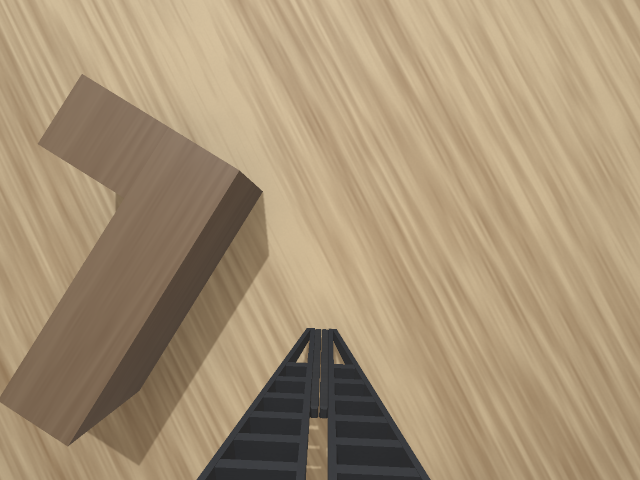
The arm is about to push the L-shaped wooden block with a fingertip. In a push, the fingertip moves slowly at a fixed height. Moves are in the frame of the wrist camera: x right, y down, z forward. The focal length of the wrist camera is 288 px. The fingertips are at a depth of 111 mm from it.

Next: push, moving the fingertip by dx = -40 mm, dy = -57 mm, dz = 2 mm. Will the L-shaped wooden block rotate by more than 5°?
Yes.

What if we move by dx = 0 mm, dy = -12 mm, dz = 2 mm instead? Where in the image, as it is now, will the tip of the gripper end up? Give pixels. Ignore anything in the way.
(321, 302)
